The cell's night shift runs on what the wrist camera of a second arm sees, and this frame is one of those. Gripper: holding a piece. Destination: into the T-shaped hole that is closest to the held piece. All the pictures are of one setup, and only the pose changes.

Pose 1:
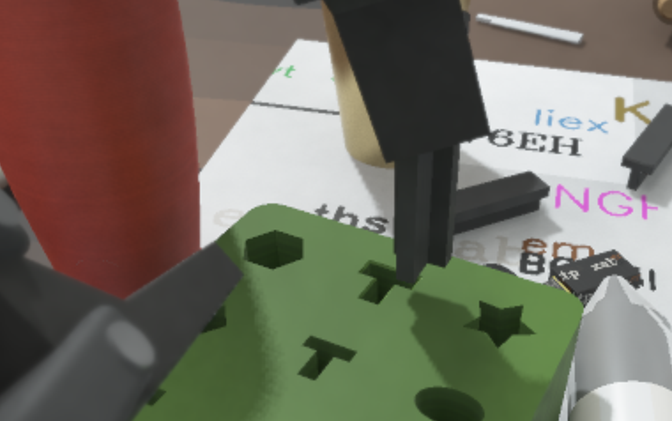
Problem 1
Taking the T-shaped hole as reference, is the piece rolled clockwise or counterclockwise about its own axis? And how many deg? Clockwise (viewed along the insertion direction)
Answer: Counterclockwise, 3°
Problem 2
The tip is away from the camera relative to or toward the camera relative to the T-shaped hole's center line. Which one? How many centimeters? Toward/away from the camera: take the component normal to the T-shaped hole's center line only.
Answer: Toward, 0.31 cm
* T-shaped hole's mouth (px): (382, 284)

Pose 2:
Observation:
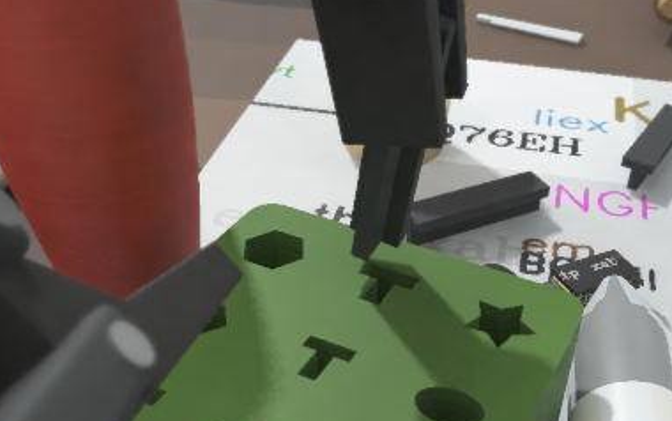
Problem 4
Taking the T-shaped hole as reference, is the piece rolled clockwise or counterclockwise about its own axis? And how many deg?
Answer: Counterclockwise, 4°
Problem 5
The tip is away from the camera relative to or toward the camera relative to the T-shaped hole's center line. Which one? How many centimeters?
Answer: Away, 0.82 cm
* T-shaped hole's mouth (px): (382, 284)

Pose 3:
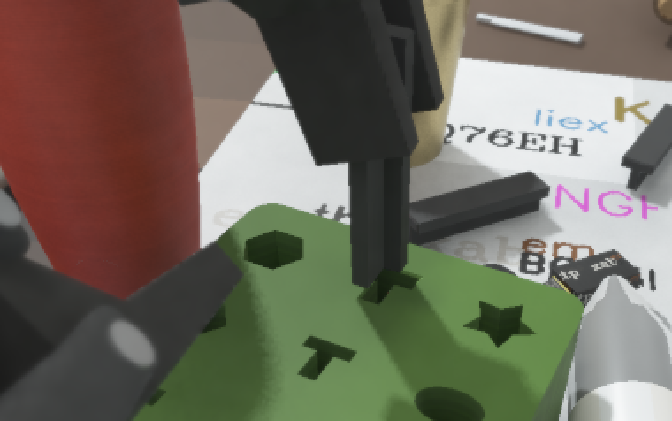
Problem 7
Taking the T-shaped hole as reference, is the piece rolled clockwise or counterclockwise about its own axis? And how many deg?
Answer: Counterclockwise, 3°
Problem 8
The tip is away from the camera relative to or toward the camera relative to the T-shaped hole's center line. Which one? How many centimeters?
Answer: Away, 0.16 cm
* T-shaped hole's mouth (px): (382, 284)

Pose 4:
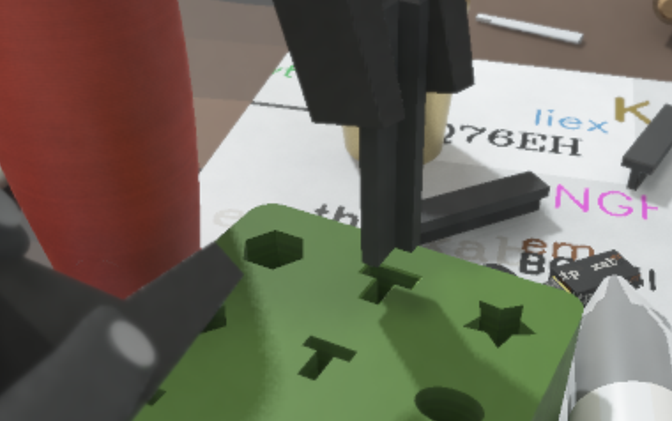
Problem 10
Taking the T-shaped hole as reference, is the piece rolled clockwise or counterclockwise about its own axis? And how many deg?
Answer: 0°
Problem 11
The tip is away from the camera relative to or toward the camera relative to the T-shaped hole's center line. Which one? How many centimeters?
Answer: Away, 0.02 cm
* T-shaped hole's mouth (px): (382, 284)

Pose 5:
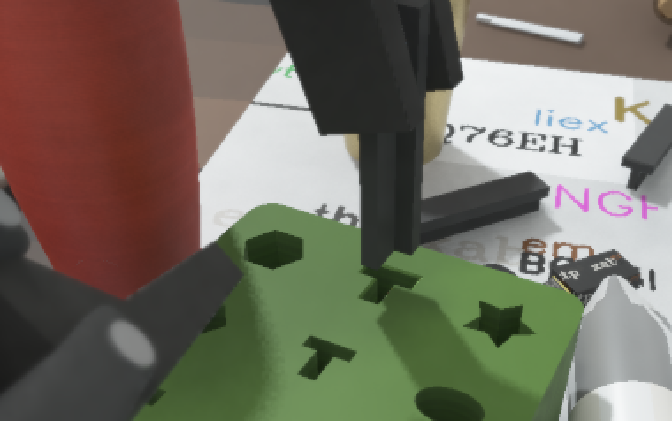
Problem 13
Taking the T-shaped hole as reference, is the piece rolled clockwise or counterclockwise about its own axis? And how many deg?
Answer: 0°
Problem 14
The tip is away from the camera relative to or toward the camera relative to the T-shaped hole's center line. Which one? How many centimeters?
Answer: 0.00 cm
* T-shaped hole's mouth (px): (382, 284)

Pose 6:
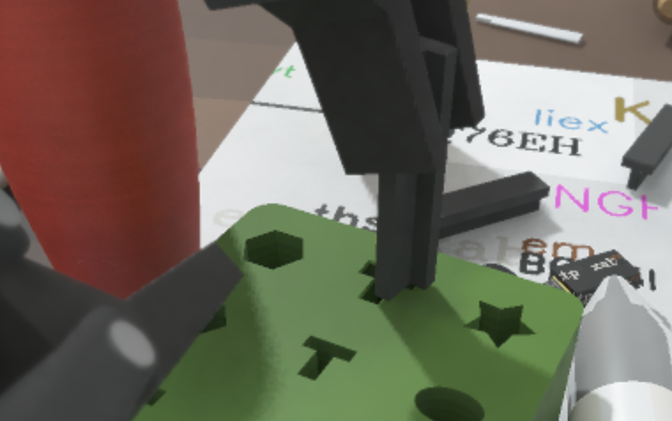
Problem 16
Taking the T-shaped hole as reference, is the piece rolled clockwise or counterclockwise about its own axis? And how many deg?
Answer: Clockwise, 7°
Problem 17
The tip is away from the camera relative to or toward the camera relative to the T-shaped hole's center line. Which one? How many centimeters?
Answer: Toward, 0.17 cm
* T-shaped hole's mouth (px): (382, 284)

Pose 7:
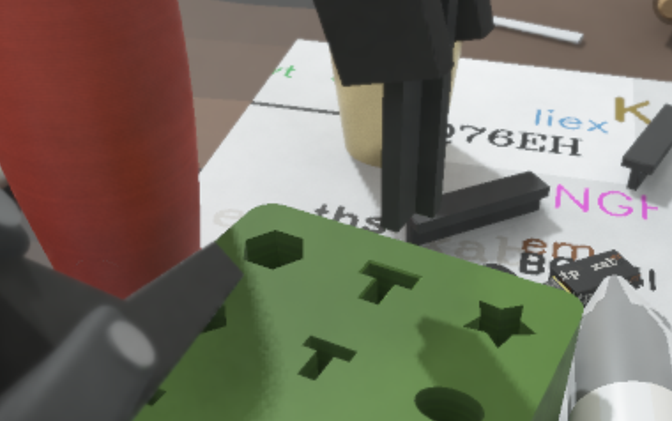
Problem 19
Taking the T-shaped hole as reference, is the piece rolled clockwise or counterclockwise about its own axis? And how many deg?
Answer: 0°
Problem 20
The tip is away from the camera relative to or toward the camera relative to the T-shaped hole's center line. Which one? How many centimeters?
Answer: Toward, 0.10 cm
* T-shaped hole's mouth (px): (382, 284)

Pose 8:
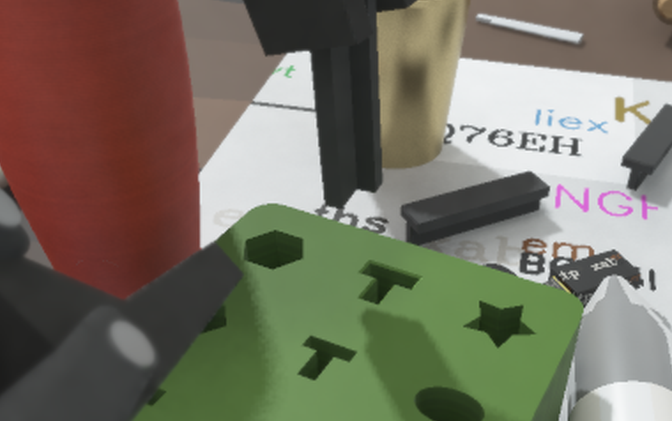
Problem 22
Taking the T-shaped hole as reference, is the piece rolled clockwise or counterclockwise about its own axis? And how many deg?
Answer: Counterclockwise, 6°
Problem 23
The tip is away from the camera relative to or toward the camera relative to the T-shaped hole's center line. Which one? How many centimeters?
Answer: Away, 0.38 cm
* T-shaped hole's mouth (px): (382, 284)
